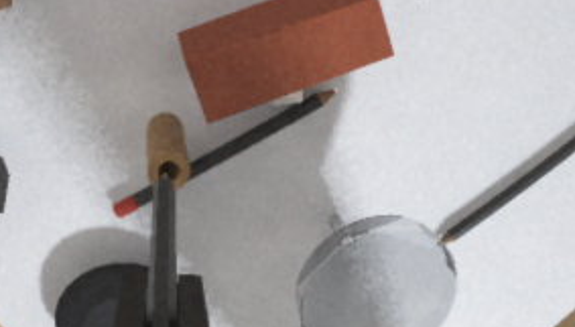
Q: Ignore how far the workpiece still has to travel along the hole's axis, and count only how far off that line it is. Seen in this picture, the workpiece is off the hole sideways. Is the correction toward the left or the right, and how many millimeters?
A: Toward the right, 1.6 mm
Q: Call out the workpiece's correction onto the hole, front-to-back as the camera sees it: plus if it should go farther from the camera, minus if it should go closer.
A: +3.0 mm
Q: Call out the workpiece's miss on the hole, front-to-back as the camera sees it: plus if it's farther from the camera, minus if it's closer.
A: -3.0 mm
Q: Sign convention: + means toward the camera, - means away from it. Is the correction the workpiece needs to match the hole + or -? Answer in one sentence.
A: The correction is -.
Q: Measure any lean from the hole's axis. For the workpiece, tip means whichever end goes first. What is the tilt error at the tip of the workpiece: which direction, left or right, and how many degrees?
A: Right, 2.1°
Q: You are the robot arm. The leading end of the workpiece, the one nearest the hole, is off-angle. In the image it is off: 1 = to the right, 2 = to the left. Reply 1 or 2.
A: 1
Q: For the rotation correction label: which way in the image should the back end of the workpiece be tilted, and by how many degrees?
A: Right, 2.1°
